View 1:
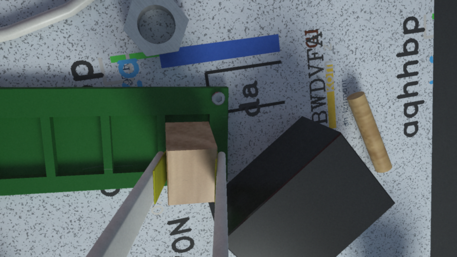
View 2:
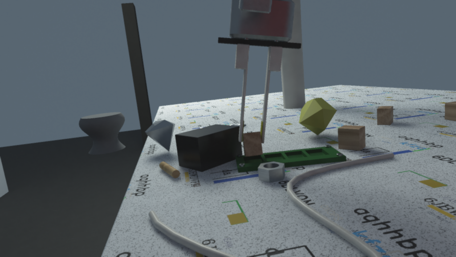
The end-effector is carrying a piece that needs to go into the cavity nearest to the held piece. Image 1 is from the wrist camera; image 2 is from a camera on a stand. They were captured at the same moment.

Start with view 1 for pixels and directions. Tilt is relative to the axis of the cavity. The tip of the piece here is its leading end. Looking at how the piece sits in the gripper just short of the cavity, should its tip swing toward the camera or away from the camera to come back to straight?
Its tip should swing 12° away from the camera.
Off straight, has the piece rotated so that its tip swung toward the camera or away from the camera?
Toward the camera
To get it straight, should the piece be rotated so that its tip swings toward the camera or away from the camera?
Away from the camera
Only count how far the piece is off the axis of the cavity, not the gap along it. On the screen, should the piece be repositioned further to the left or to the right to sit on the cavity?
It should be repositioned further to the right.
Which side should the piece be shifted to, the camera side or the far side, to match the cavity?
The camera side, 0.8 mm.
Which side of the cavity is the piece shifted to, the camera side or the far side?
The far side, 0.8 mm.
